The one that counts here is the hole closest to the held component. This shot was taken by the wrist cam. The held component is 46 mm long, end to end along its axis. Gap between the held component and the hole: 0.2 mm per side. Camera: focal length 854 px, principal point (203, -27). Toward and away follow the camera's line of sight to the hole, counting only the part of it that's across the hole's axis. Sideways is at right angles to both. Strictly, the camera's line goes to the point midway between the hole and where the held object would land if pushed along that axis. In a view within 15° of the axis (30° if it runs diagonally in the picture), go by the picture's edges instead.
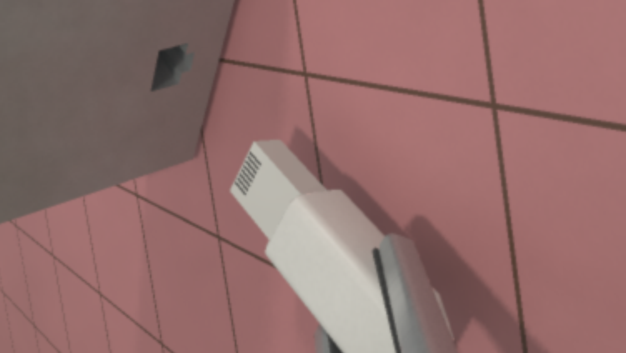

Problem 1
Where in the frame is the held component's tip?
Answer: (254, 164)
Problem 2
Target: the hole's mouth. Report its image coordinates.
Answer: (169, 67)
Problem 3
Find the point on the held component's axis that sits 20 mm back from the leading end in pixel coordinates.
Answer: (320, 241)
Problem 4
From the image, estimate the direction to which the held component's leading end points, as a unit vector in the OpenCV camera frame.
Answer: [-0.52, -0.50, 0.69]
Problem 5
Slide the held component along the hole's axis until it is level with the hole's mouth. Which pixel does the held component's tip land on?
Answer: (177, 58)
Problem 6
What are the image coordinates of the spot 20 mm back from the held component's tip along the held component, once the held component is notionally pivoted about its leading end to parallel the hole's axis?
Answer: (316, 249)
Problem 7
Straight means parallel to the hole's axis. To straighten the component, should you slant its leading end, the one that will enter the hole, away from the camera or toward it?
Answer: toward
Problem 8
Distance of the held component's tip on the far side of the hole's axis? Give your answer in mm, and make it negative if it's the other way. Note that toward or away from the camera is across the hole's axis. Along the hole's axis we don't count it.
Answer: -1
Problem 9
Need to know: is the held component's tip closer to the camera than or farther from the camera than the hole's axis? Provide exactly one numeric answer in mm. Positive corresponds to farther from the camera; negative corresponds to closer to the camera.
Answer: -1
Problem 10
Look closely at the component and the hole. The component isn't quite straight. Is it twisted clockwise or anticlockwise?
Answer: clockwise
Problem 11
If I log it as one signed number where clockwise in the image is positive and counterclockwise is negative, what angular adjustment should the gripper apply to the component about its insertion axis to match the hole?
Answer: -17°
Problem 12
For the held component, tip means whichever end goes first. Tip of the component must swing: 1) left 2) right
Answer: 2
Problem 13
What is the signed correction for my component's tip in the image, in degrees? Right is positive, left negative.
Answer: 4°
